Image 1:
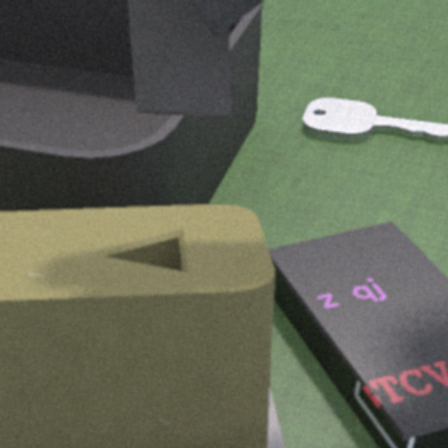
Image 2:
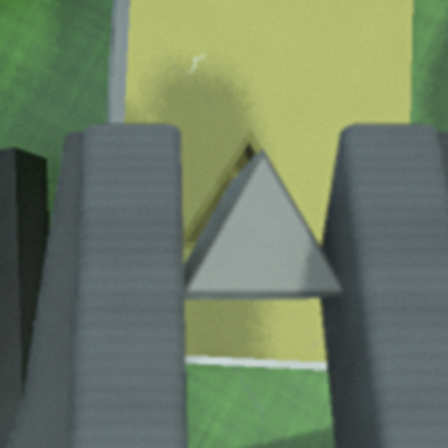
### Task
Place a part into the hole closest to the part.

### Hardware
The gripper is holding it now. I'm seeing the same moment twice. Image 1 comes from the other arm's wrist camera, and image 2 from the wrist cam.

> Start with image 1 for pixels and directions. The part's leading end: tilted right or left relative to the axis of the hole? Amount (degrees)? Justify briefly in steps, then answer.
Leading end at [195, 109]
10 mm back along its center line: [191, 34]
If it were straight, that would be at [194, 34]
The difference has a component of 2.2 px left
At about 7.29 px/mm, that's 2.2 / 7.29 = 0.3 mm
Its back end leans asin(0.3 / 10) = 2° that way, so its leading end points right
Answer: 2° right
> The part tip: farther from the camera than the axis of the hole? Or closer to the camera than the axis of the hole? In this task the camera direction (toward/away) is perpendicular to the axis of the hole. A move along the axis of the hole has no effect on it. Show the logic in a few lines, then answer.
Leading end at [195, 109], hole at [153, 250]
Gap along the axis ≈ 22.9 mm
Pushed straight in, it lands at [196, 257]
Its miss has a component of 7.6 px closer to the camera
Scale that way ≈ 2.52 px/mm
Offset = 7.6 / 2.52 = 3.0 mm
Answer: Closer
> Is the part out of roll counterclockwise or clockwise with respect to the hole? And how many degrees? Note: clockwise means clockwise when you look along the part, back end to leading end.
3° counterclockwise
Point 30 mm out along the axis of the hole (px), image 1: [145, 53]
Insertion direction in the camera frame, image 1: [0.02, 0.85, 0.53]
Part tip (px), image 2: [231, 260]
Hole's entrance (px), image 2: [247, 209]
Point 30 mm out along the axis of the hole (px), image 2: [269, 193]
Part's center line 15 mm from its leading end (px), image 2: [246, 253]
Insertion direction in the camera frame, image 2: [0.00, 0.12, 0.99]
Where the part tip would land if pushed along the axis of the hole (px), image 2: [219, 263]
